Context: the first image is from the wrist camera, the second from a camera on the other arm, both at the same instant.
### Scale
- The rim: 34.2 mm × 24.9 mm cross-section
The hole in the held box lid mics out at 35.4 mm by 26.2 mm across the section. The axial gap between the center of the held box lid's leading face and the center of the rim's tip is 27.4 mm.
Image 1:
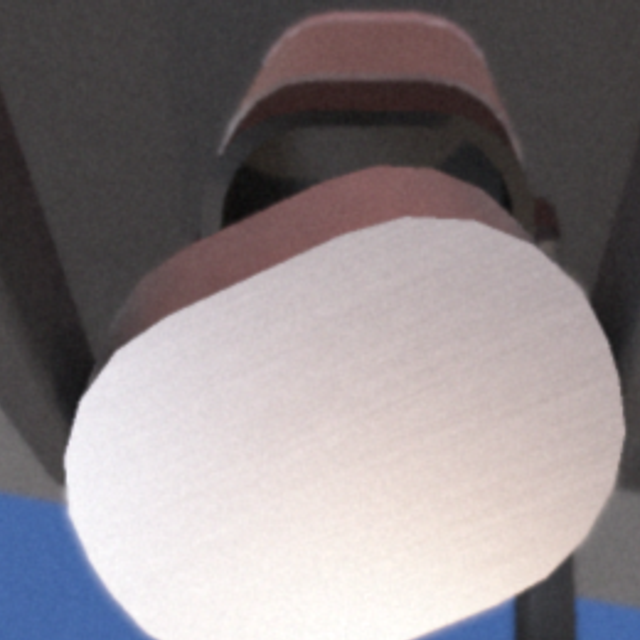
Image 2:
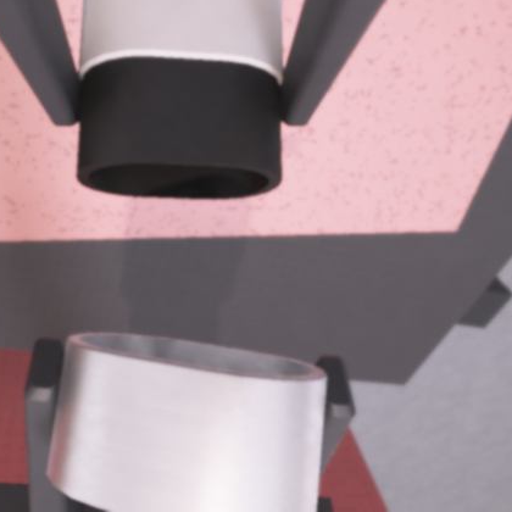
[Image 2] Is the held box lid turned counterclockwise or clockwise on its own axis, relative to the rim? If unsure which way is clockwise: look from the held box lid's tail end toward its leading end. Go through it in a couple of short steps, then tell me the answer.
Across its leading end, its midline runs from (81, 333) to (326, 374)
Matched to the rim, that would run from (66, 337) to (318, 366)
So it's rolled about 23° counterclockwise
Answer: Counterclockwise
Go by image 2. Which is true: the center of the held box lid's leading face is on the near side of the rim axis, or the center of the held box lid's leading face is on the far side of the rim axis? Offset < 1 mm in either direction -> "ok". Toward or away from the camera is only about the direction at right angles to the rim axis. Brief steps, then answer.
Image 2: leading end at (194, 352), rim at (179, 183)
Image 1: leading end at (330, 381), rim at (366, 242)
Let g be the gap along the axis, d the offset away from image 2's camera, and s the offset to the right in image 2
s ≈ 2.9 mm
In image 2 it looks 25.7 mm out along the axis: 0.97 g + 0.25 d = 25.7
In image 1 it looks 11.3 mm out along the axis: 0.28 g - 0.95 d + 0.15 s = 11.3
Solving: g = 27.4 mm, d = -3.4 mm
Answer: Near side
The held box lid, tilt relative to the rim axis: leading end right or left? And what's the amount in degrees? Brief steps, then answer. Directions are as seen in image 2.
Leading end at (194, 352)
10 mm back along its center line: (186, 420)
If it were straight, that would be at (194, 422)
The difference has a component of 7.3 px left
At about 6.72 px/mm, that's 7.3 / 6.72 = 1.1 mm
Its tail end leans asin(1.1 / 10) = 6° that way, so its leading end points right
Answer: Right, 6°
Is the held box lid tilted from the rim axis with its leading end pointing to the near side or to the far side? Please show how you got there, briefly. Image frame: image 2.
Leading end at (194, 352)
10 mm back along its center line: (186, 420)
If it were straight, that would be at (194, 422)
The difference has a component of 0.7 px to the far side
At about 1.28 px/mm, that's 0.7 / 1.28 = 0.5 mm
Its tail end leans asin(0.5 / 10) = 3° that way, so its leading end points to the near side
Answer: Near side
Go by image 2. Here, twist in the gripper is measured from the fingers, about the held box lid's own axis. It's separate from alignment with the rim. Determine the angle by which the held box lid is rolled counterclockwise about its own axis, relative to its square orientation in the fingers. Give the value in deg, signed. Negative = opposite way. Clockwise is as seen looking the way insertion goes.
23
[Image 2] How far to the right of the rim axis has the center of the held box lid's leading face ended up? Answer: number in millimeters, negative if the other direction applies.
2.9
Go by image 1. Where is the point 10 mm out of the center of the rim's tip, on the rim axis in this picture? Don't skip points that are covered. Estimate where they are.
(364, 273)
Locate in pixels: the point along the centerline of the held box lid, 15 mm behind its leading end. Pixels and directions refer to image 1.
(342, 451)
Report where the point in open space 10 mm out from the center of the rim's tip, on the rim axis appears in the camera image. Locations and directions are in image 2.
(178, 241)
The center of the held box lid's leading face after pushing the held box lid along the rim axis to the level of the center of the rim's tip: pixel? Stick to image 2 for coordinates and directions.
(196, 178)
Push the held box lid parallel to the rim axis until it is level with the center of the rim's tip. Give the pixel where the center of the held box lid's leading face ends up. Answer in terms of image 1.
(342, 276)
